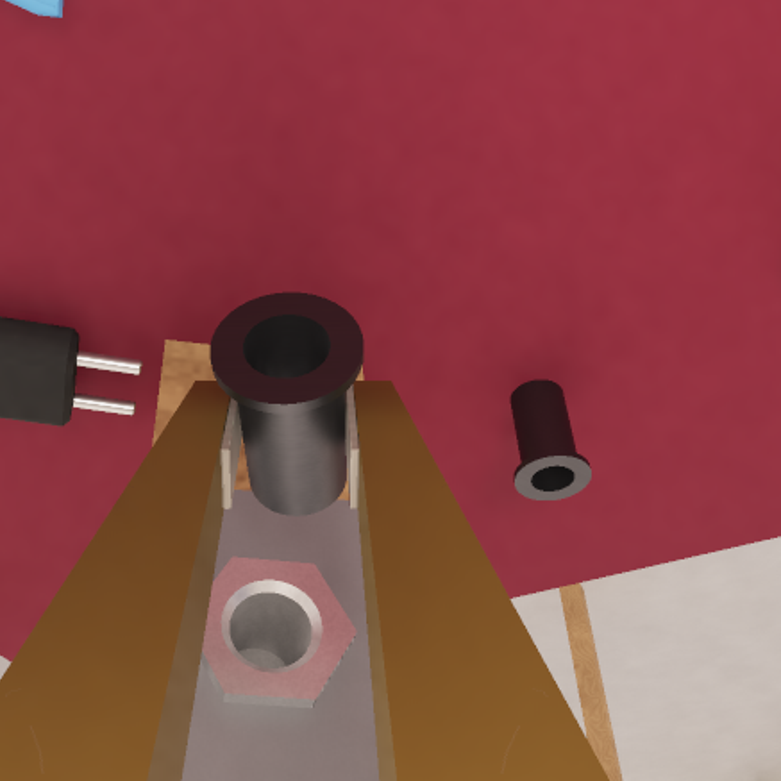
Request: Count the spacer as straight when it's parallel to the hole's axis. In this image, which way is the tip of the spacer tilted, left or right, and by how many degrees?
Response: Right, 12 degrees
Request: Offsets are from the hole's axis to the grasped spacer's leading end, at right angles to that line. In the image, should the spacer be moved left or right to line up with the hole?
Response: Right
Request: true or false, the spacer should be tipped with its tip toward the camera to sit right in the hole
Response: true
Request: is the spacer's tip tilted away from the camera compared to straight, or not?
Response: yes
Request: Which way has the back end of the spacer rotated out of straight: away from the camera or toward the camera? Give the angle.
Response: Toward the camera, 3°
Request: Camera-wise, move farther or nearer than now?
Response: Nearer
